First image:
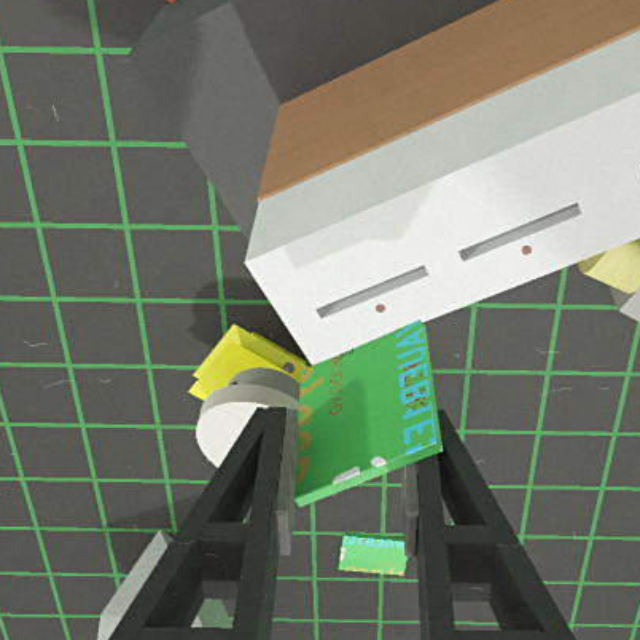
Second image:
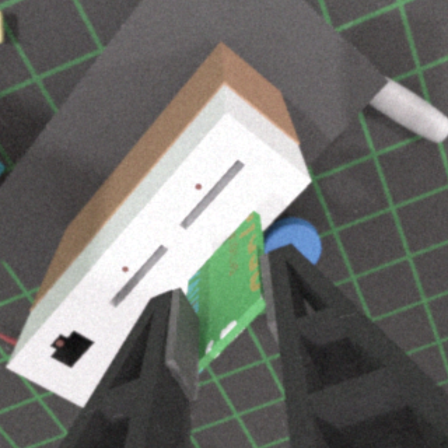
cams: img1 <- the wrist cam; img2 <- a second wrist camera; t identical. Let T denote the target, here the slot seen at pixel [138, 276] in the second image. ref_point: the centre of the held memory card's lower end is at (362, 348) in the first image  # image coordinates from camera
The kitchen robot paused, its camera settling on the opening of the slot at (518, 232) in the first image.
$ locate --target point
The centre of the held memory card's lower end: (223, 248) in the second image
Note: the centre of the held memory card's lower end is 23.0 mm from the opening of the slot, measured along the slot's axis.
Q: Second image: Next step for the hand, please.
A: Move the held memory card 20.2 mm to the left and 24.9 mm further from the camera. Then push it straight in.
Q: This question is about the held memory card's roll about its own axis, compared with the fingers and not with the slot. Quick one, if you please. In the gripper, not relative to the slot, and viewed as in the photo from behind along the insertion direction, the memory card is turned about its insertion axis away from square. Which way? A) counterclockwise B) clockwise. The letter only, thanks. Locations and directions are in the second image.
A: A
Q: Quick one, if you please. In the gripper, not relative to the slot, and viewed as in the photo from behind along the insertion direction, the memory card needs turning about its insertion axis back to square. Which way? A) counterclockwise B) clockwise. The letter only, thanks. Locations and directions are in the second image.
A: B
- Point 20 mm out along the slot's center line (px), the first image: (534, 289)
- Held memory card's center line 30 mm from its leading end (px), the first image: (366, 466)
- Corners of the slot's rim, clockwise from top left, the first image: (457, 251), (577, 202), (582, 214), (462, 262)
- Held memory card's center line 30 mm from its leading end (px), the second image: (222, 336)
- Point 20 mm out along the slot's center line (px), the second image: (129, 322)
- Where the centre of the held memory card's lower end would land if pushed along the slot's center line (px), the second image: (221, 203)
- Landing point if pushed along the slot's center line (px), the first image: (363, 279)
